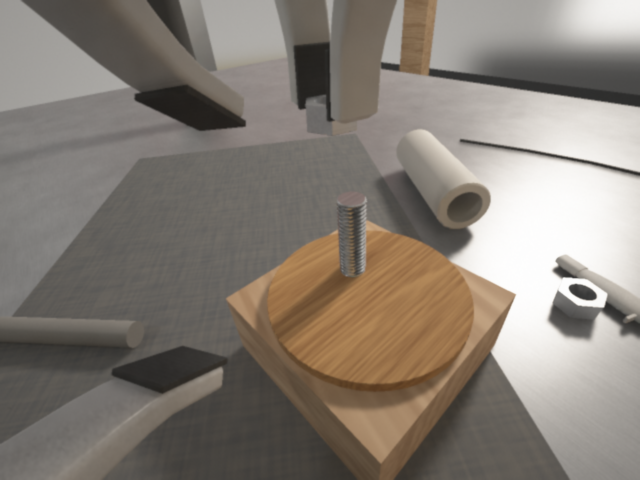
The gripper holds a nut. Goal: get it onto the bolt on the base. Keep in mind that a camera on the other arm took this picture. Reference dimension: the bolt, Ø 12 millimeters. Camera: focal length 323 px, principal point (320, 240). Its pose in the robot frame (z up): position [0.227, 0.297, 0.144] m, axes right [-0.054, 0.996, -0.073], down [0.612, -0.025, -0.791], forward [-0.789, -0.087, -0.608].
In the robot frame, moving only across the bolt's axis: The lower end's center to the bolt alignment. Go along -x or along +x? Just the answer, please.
+x
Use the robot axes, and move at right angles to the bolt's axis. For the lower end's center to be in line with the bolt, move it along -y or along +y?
+y
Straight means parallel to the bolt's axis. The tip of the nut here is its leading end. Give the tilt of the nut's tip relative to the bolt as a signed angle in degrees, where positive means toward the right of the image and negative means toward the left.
-2°
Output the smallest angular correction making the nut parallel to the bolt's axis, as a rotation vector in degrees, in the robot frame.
[2, 2, 0]
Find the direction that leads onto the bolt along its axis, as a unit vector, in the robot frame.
[0.00, 0.00, -1.00]
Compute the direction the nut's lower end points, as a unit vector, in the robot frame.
[0.03, -0.03, -1.00]
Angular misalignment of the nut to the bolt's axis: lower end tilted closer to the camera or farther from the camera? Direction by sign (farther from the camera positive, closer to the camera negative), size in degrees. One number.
-2
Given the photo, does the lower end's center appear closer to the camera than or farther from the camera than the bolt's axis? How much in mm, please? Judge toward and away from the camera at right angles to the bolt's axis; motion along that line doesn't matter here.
20 mm farther
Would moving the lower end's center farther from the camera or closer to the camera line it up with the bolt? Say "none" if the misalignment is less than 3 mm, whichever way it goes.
closer
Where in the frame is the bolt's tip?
(351, 198)
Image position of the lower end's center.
(331, 127)
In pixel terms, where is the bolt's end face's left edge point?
(336, 199)
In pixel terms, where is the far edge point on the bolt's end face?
(350, 191)
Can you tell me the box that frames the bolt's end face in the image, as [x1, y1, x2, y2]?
[336, 191, 366, 206]
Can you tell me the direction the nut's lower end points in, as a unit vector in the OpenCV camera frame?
[0.04, 0.81, 0.59]
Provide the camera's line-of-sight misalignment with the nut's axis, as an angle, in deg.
73
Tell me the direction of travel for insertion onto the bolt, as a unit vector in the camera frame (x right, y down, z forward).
[0.07, 0.79, 0.61]
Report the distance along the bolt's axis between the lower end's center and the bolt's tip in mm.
22 mm
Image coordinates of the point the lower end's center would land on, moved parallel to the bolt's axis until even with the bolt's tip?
(334, 176)
